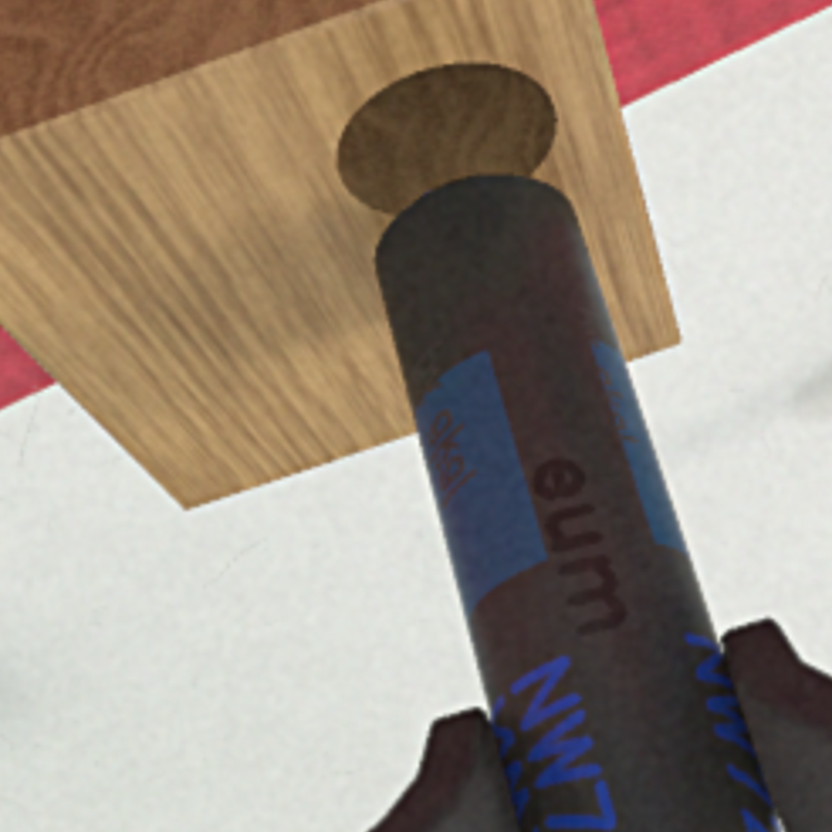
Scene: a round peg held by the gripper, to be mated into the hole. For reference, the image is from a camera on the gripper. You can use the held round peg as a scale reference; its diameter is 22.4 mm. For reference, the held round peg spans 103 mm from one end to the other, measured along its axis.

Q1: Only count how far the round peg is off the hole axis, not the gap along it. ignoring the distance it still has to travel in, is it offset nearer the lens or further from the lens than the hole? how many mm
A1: further from the lens, 15 mm

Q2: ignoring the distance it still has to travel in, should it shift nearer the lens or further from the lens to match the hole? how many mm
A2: nearer the lens, 15 mm
